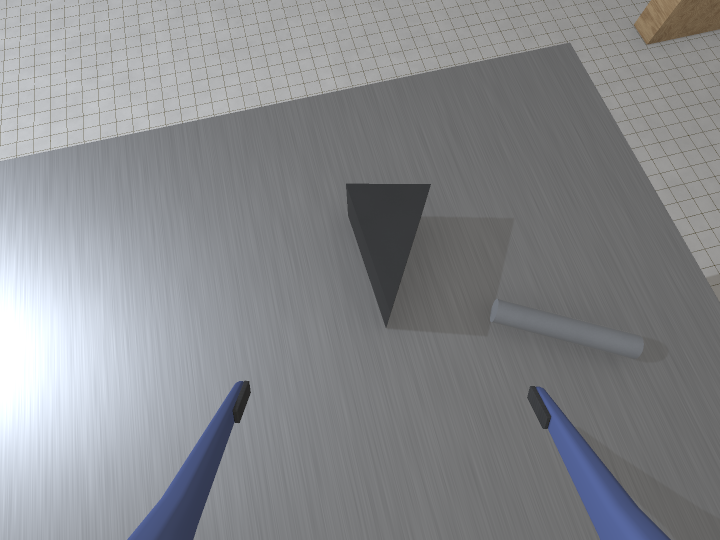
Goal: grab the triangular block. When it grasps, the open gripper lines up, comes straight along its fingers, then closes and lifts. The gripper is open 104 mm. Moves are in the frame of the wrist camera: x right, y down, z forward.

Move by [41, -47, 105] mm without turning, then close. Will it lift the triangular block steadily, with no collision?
Yes.

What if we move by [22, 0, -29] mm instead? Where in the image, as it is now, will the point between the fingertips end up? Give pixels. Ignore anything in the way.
[468, 416]

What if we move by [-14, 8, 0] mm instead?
[351, 410]
